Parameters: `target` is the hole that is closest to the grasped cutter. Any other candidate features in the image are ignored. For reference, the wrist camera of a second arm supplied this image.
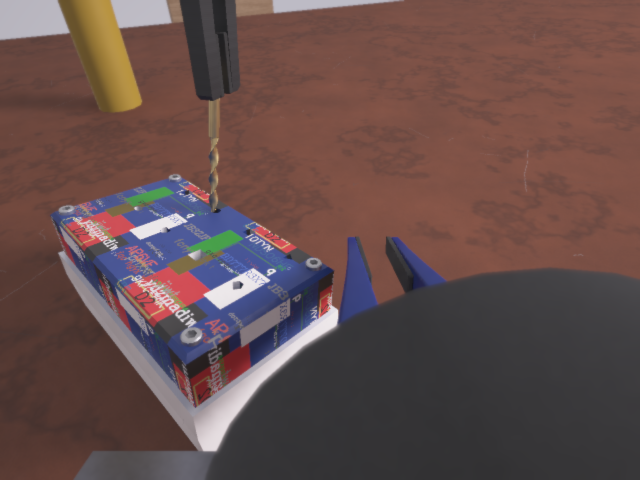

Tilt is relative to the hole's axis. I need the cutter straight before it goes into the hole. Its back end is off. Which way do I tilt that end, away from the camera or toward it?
Away from the camera.

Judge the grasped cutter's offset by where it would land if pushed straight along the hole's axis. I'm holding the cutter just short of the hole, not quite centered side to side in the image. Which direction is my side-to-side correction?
Rightward.

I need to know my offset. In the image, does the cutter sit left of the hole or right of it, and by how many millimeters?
Left of it, 1 mm

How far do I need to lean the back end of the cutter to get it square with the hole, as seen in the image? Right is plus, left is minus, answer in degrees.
-6°

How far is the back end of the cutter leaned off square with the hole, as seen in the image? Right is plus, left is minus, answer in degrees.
6°

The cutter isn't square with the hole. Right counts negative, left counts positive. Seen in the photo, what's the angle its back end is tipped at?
-6°
